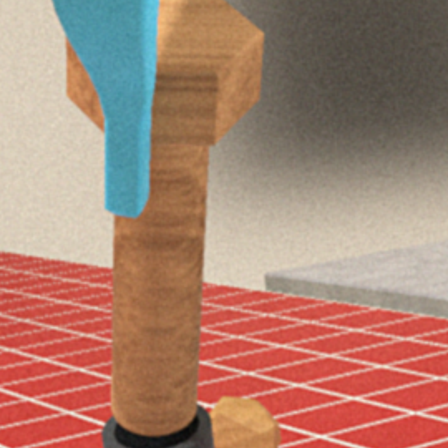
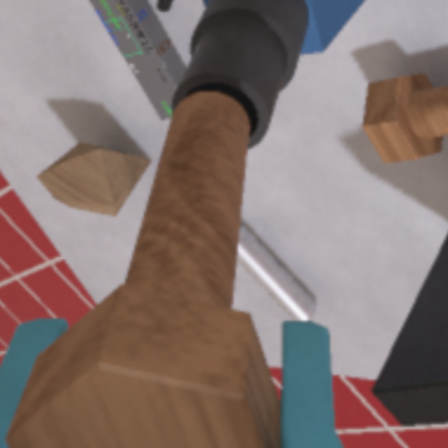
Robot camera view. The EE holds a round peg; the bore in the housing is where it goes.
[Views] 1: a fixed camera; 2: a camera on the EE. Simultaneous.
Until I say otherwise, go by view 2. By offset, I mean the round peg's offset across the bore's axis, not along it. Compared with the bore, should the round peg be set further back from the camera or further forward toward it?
Further forward

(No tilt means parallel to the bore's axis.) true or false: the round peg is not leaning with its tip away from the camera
false

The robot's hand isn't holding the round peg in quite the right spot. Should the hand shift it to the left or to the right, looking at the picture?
It should shift it to the right.

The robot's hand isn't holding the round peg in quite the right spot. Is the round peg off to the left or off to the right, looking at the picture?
It's off to the left.

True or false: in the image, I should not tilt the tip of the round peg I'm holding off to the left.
True
